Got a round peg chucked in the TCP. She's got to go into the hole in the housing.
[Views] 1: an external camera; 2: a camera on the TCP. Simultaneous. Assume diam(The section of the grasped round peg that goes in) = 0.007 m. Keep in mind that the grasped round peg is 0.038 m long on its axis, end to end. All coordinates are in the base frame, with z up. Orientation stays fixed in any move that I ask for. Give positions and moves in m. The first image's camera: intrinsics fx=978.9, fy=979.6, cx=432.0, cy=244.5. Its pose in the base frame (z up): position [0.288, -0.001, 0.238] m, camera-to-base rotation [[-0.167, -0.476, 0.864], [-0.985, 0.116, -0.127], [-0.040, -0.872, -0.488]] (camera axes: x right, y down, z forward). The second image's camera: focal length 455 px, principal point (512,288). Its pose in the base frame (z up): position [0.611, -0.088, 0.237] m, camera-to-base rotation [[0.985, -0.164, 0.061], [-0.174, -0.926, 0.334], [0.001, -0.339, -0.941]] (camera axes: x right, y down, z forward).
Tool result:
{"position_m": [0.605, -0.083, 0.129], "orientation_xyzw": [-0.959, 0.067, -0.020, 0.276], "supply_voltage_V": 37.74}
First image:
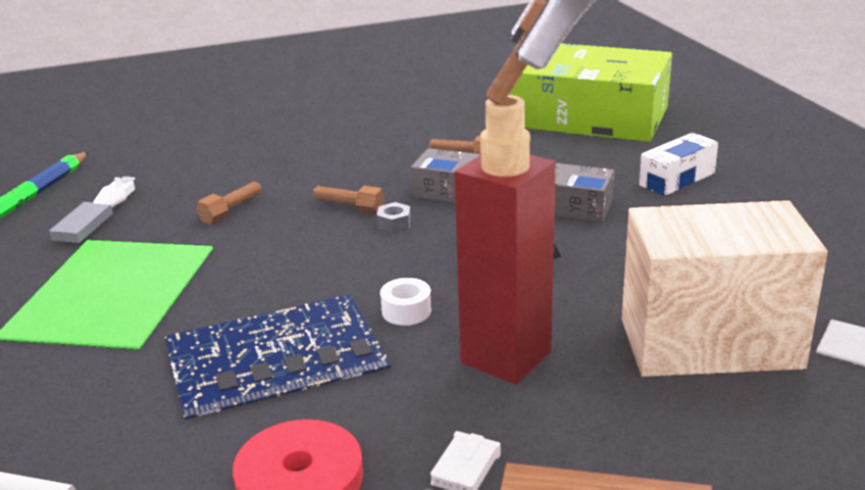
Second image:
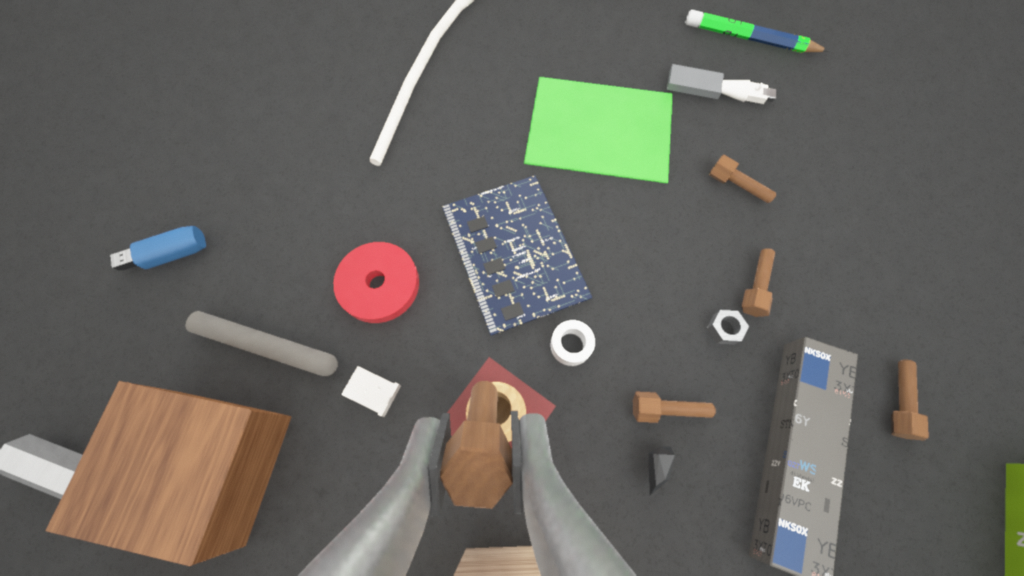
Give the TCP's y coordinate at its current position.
-0.083
